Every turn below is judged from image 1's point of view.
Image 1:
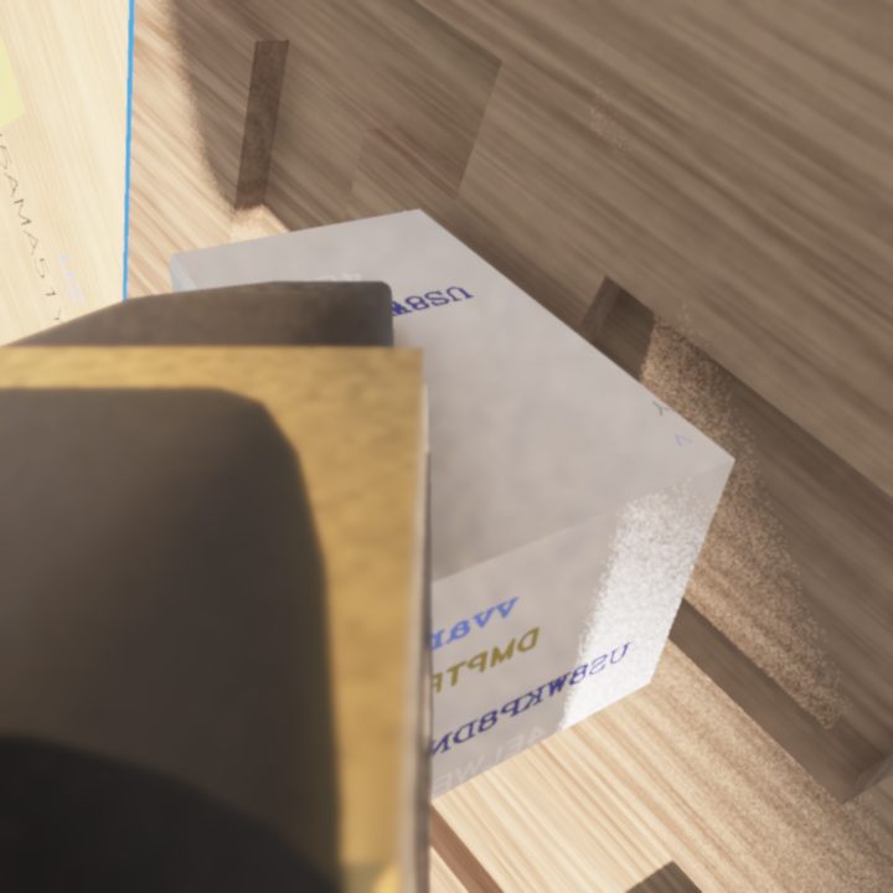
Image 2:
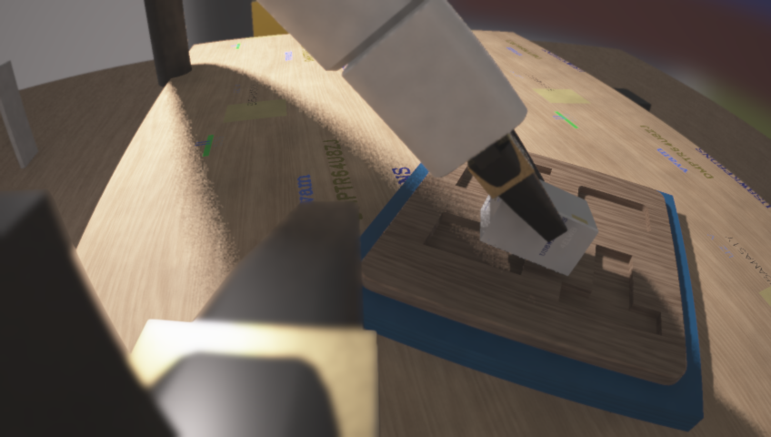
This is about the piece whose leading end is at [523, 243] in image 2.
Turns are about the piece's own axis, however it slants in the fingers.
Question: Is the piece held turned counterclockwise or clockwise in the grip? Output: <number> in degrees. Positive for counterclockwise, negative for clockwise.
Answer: -7

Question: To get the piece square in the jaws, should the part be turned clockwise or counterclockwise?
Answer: Counterclockwise
